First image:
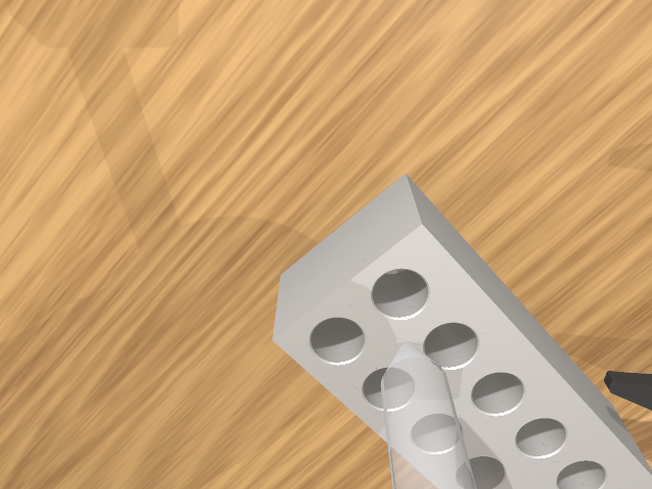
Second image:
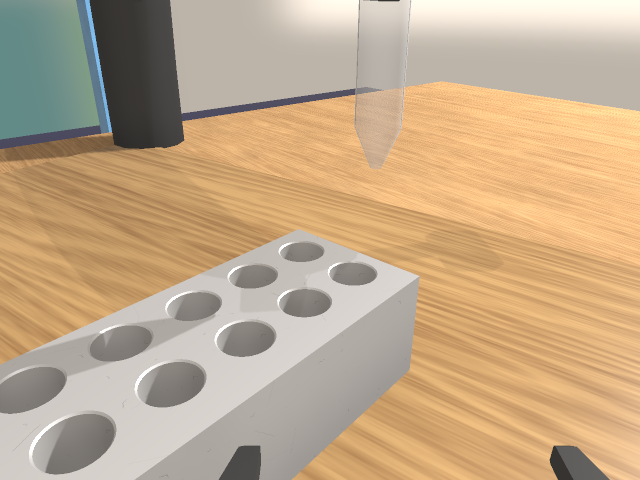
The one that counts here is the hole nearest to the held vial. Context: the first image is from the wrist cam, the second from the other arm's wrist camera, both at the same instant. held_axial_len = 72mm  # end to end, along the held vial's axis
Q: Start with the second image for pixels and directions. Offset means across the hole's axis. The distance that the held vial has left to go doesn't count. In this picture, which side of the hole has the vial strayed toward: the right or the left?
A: It has strayed toward the right.
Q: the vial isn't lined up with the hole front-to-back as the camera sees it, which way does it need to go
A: forward, toward the camera
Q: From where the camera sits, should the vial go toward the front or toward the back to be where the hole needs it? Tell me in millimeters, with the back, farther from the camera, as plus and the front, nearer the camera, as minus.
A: -4.5 mm
